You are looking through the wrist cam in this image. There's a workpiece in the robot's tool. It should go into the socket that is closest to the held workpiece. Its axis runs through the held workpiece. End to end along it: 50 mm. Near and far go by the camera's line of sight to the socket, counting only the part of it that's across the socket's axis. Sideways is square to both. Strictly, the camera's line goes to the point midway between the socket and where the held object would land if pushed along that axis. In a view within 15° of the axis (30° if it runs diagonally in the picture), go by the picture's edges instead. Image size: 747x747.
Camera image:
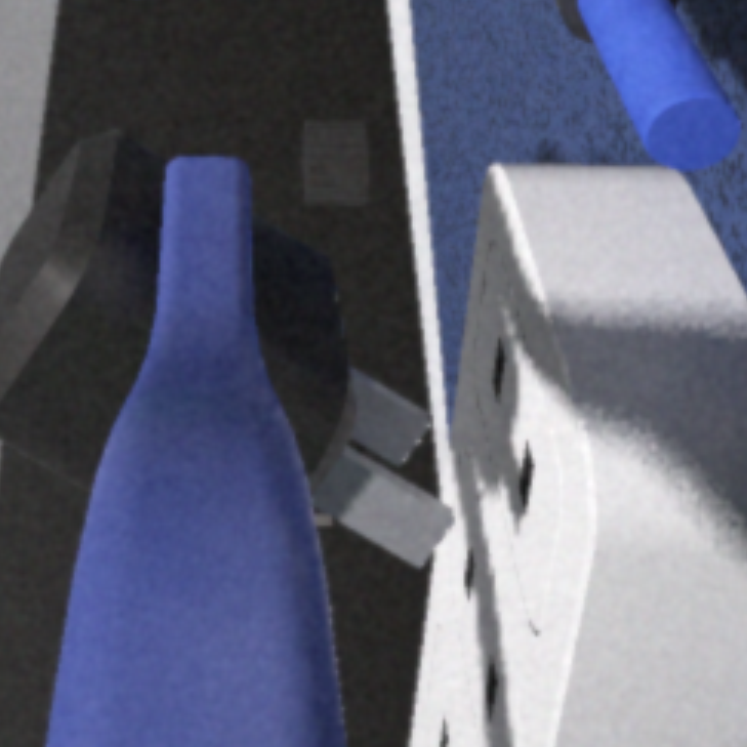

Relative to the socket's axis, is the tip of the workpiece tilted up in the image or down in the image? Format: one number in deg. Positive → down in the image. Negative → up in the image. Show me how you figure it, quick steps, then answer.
Tip at (427, 488)
30 mm back along its center line: (189, 346)
If it were straight, that would be at (144, 482)
The difference has a component of 134.5 px up in the image
At about 11.29 px/mm, that's 134.5 / 11.29 = 11.9 mm
Its rear end leans asin(11.9 / 30) = 23° that way, so its tip points down in the image
Answer: 23
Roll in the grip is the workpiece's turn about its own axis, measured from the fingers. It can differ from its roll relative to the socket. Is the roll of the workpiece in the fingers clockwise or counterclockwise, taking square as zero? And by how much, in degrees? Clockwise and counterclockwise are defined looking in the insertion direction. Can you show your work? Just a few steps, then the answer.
Across its tip, its midline runs from (410, 510) to (443, 465)
Square in the fingers, that would run from (409, 503) to (444, 472)
So it's rolled about 16° counterclockwise
Answer: 16° counterclockwise
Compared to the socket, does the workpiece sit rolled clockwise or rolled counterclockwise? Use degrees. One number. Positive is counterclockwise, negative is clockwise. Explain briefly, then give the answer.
Across its tip, its midline runs from (410, 510) to (443, 465)
Matched to the socket, that would run from (409, 504) to (444, 471)
So it's rolled about 13° counterclockwise
Answer: 13
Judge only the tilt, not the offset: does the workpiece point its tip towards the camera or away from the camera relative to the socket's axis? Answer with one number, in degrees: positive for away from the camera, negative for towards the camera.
22
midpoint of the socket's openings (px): (511, 421)
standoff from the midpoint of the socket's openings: 11.0 mm
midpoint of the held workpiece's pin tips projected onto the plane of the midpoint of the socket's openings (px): (530, 489)
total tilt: 32°
